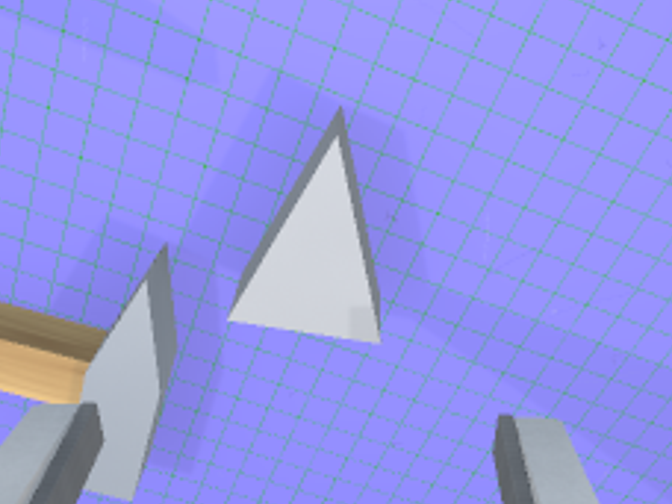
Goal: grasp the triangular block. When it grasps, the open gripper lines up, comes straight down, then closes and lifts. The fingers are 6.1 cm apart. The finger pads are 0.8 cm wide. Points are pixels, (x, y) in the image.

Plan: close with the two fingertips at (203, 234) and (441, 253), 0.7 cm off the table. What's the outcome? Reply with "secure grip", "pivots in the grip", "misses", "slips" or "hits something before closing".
secure grip
